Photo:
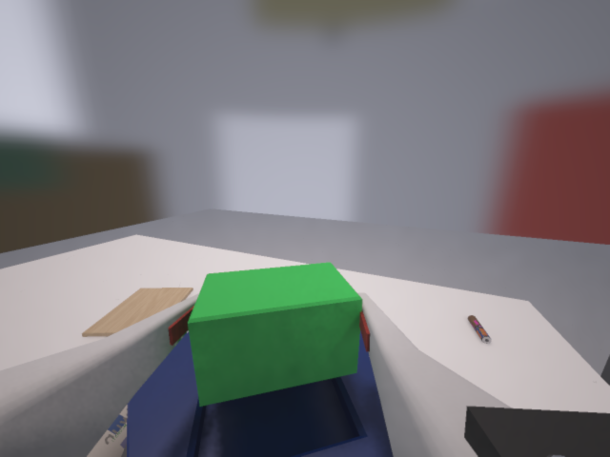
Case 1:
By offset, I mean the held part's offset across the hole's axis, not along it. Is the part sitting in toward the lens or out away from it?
out
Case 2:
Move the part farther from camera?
No
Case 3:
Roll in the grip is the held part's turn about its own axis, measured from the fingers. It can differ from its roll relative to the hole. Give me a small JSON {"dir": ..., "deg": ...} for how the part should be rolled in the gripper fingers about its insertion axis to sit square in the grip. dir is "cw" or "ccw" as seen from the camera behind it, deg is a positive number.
{"dir": "cw", "deg": 18}
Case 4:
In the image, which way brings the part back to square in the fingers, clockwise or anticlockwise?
clockwise
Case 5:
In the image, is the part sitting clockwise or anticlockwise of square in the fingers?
anticlockwise
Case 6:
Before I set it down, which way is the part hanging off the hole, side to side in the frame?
Right
